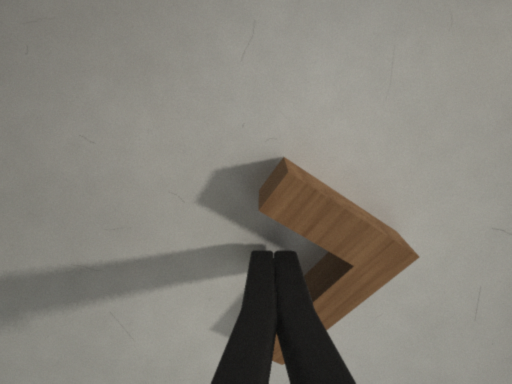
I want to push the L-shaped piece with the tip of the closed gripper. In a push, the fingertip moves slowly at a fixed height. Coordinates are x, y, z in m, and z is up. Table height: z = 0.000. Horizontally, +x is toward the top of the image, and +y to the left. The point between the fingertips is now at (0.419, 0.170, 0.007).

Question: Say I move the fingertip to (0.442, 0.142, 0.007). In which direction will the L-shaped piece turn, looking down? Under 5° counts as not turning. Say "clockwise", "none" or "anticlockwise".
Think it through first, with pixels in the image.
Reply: The push goes from (273, 265) to (356, 214).
In the image, it goes mostly right.
The center of mass is at (320, 271).
The push's line passes above the center of mass.
Pushing right, above the center of mass, turns it clockwise.
Answer: clockwise
